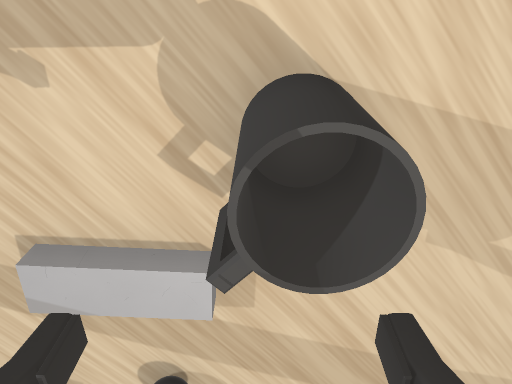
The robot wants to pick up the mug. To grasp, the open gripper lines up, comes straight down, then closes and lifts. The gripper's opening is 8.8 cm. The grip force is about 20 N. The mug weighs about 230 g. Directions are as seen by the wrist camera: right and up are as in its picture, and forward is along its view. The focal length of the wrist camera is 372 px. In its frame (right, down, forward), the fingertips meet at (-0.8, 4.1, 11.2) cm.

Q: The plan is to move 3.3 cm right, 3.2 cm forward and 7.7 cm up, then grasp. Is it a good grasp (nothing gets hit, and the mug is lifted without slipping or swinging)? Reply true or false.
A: false
